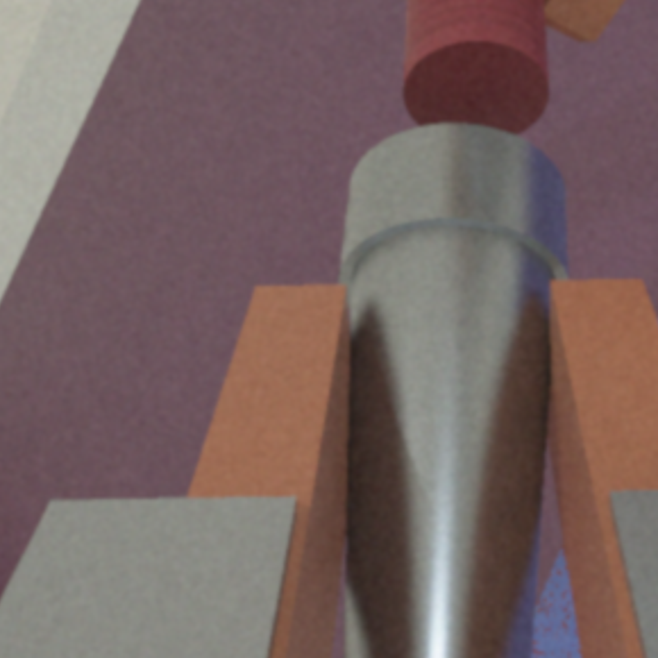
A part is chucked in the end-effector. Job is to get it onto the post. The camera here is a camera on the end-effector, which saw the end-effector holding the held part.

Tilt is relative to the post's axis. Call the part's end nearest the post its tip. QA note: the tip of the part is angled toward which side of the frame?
Right
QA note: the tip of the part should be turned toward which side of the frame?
Left
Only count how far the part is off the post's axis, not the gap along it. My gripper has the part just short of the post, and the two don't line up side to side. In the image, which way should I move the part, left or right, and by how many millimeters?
Right, 2.5 mm
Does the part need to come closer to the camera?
Yes.
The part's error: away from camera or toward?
Away from the camera.
